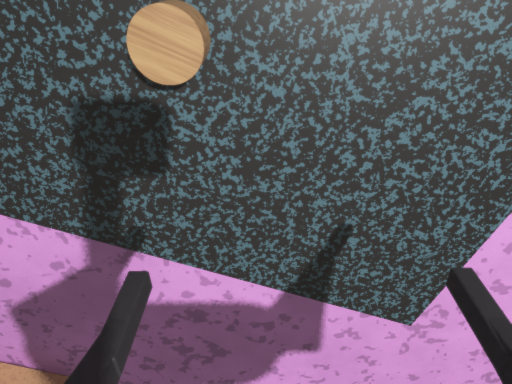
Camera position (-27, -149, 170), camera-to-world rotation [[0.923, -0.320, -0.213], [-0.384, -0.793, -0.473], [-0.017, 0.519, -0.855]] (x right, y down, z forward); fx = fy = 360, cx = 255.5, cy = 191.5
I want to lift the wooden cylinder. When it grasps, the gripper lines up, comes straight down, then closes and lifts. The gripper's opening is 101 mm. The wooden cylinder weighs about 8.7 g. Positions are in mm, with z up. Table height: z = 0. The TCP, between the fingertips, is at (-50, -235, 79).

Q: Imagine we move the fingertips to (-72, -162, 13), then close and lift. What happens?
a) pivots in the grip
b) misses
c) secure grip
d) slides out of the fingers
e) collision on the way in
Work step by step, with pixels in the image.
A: Open fingertips: (55, 60) and (295, 53)
Their height above the table: 13 mm
Way in: clear.
The fingers overlap it by 8 mm from their tips.
Width at the pads: 29 mm
Once gripped, the pads press on it about 10° from head-on.
Weight: about 8.7 g
Center of mass: (171, 42), 5 mm horizontally from the middle of where it's gripped
The pads can hold that.
Answer: c
